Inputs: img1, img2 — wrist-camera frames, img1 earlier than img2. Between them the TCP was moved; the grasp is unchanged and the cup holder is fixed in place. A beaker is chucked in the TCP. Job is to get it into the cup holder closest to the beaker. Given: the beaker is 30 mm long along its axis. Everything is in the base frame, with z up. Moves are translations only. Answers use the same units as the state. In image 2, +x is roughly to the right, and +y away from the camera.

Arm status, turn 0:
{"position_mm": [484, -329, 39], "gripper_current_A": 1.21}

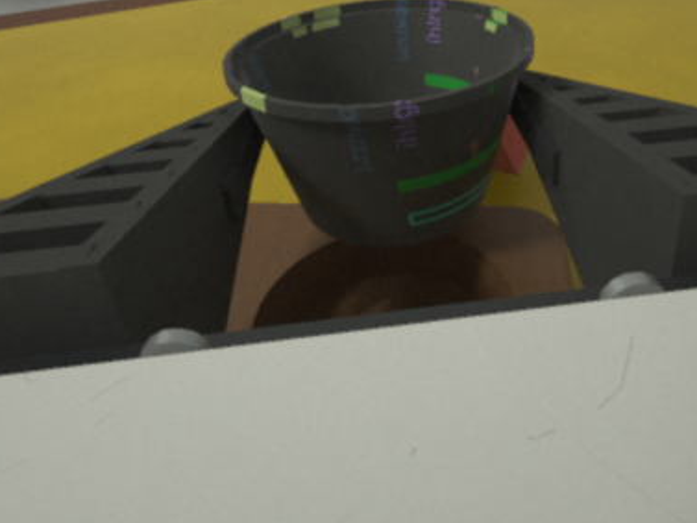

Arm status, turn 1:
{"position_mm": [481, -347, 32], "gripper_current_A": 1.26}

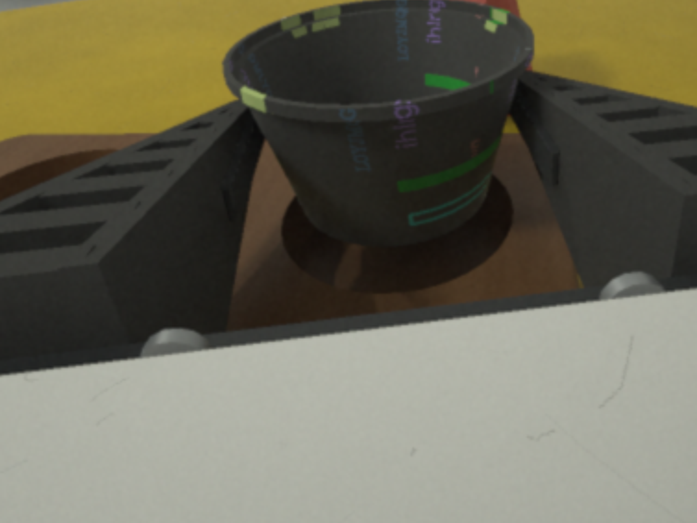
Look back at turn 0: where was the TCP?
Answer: [484, -329, 39]
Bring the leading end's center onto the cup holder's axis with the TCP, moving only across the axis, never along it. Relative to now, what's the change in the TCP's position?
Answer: [0, -6, 0]
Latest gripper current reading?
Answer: 1.26 A
